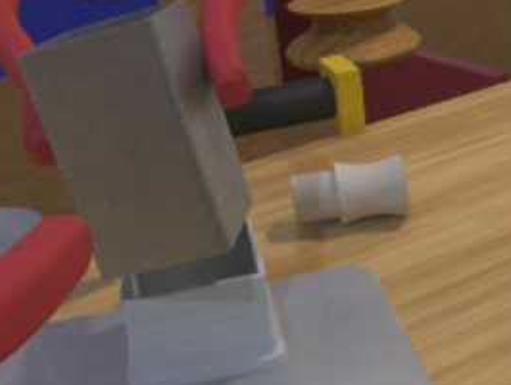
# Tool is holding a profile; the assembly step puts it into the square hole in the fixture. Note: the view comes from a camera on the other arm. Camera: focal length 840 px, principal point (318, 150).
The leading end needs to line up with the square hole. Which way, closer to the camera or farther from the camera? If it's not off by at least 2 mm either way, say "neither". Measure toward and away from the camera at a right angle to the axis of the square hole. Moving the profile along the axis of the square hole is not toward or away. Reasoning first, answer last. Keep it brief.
Leading end at (181, 238), square hole at (190, 255)
Gap along the axis ≈ 10.0 mm
Pushed straight in, it lands at (189, 276)
Its miss has a component of 20.0 px closer to the camera
Scale that way ≈ 1.92 px/mm
Offset = 20.0 / 1.92 = 10.4 mm
Answer: farther

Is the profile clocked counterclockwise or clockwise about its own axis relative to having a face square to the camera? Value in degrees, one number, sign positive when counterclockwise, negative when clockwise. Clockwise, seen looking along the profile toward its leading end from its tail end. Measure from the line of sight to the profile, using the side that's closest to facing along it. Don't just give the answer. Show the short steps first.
Across its leading end, its midline runs from (121, 252) to (243, 223)
Square to the camera, that would run from (118, 261) to (243, 215)
So it's rolled about 22° clockwise
Answer: -22

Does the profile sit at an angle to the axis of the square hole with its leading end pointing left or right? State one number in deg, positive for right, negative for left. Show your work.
Leading end at (181, 238)
50 mm back along its center line: (106, 27)
If it were straight, that would be at (140, 23)
The difference has a component of 35.7 px left
At about 4.86 px/mm, that's 35.7 / 4.86 = 7.3 mm
Its tail end leans asin(7.3 / 50) = 8° that way, so its leading end points right
Answer: +8

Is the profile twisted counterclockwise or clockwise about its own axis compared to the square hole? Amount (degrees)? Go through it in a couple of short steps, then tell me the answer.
Across its leading end, its midline runs from (121, 252) to (243, 223)
Matched to the square hole, that would run from (118, 259) to (244, 217)
So it's rolled about 16° clockwise
Answer: clockwise, 16°

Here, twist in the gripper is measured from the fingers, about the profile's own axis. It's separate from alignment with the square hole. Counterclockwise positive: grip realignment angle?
+16°

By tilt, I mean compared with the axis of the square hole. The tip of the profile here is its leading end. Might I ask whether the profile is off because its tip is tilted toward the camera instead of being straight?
Yes

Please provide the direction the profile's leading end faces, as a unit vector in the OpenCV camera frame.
[0.28, 0.92, 0.28]

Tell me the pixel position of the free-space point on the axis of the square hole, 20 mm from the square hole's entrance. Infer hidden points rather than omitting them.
(175, 180)

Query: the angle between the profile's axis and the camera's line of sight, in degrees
71°

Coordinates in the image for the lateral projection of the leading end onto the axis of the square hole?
(183, 218)

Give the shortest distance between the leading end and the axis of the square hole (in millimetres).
10.5 mm
